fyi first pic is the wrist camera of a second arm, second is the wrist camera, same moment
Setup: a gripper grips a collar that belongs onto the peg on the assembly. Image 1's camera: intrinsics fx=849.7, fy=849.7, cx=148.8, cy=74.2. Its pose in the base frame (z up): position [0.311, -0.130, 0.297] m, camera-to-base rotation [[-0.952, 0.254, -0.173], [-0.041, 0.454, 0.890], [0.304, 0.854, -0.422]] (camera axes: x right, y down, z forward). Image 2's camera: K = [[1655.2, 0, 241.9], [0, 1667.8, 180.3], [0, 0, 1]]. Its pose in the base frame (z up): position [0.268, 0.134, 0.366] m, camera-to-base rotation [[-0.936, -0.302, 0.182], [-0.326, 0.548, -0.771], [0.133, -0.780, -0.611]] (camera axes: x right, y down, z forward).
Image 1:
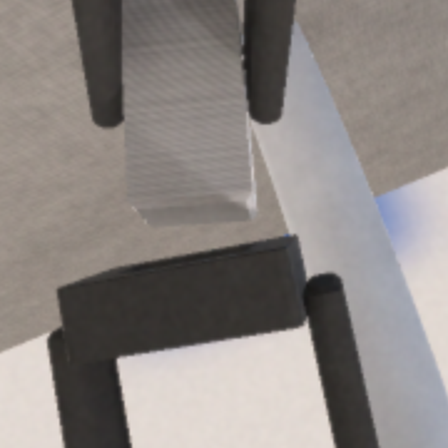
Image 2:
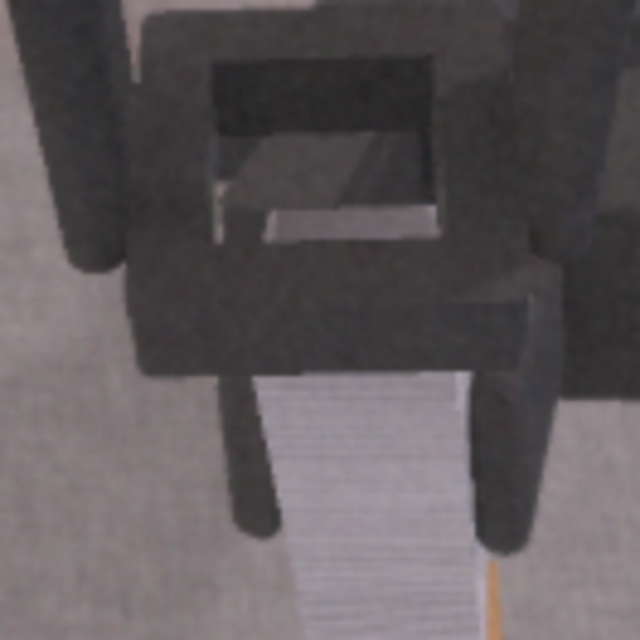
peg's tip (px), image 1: (196, 215)
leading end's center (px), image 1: (187, 258)
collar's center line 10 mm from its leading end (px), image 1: (199, 319)
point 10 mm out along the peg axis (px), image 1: (200, 276)
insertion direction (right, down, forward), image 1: [-0.05, -0.94, 0.34]
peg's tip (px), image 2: (354, 266)
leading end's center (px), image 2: (325, 219)
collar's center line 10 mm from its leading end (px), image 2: (324, 153)
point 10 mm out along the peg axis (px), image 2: (343, 190)
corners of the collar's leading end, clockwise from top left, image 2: (152, 87), (493, 77), (526, 372), (135, 380)
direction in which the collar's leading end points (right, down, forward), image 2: [0.06, 0.62, 0.78]
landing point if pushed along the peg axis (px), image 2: (333, 271)
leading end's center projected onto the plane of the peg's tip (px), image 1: (184, 217)

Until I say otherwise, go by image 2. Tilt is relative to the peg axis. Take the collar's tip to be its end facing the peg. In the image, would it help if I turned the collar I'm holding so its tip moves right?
Yes

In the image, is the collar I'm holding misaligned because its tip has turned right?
No

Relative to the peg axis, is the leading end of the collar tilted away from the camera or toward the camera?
away

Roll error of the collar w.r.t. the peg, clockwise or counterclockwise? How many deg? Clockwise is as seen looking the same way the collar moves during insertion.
counterclockwise, 5°
